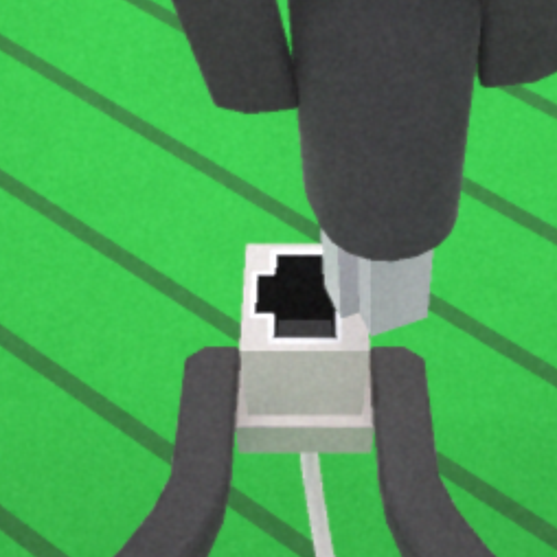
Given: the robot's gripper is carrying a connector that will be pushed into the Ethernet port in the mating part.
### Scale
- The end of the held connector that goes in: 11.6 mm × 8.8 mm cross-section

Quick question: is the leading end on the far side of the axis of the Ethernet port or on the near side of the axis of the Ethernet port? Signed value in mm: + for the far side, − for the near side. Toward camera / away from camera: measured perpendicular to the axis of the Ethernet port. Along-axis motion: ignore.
-1.6
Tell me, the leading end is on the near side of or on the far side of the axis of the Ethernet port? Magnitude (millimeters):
Near side, 1.6 mm
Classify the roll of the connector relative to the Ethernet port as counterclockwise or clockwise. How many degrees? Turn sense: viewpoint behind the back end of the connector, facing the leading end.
Counterclockwise, 19.6°
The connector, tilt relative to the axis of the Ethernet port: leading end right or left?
Right
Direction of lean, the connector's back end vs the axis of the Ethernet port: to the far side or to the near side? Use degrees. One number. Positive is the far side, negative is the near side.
0.8
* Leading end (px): (378, 287)
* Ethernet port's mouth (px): (304, 294)
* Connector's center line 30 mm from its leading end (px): (380, 79)
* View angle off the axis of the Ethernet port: 34.9°
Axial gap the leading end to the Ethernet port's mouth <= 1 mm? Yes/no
No
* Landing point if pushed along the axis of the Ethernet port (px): (375, 310)
